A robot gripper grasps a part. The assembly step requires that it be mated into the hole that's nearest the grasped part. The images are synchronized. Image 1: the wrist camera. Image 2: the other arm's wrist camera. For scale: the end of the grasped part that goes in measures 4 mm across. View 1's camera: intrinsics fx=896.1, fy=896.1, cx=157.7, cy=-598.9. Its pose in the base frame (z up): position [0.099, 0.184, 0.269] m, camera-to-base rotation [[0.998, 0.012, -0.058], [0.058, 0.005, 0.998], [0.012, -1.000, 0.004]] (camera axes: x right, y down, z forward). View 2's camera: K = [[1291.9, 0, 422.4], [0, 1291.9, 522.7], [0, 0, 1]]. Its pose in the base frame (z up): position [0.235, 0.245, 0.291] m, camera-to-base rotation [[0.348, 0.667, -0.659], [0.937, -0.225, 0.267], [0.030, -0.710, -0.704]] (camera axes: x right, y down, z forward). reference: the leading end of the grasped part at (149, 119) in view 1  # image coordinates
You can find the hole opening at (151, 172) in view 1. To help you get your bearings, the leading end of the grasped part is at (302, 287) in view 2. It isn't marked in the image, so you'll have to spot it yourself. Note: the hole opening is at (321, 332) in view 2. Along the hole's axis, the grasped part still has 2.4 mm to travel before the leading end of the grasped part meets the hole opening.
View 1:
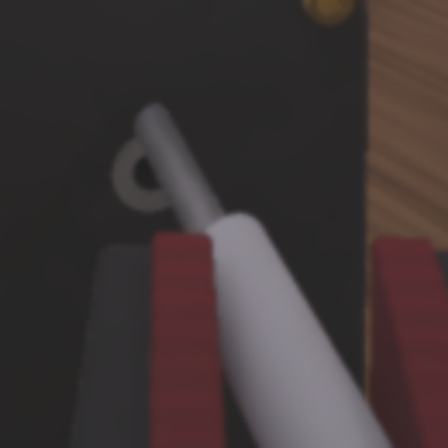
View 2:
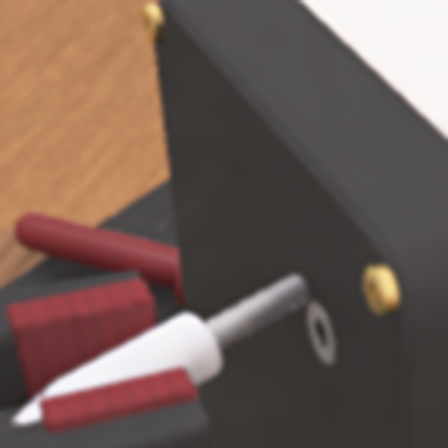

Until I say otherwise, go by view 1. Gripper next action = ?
Tilt the part's tail end 19 degrees left, pivoting on its tip. Move the part 8 mm away from the camera. Then push it straight in.

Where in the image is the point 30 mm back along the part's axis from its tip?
(296, 395)

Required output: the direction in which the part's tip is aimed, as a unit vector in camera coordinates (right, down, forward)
[-0.40, 0.00, 0.92]

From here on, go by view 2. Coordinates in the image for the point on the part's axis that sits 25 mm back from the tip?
(155, 369)

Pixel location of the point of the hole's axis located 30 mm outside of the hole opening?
(112, 391)

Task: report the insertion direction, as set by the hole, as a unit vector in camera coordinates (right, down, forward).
[0.88, -0.31, 0.35]

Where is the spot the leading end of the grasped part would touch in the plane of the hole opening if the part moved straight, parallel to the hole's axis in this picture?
(318, 283)

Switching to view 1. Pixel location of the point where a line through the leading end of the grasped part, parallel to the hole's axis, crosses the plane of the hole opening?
(148, 102)

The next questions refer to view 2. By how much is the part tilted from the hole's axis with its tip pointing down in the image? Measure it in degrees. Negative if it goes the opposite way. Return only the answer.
-12
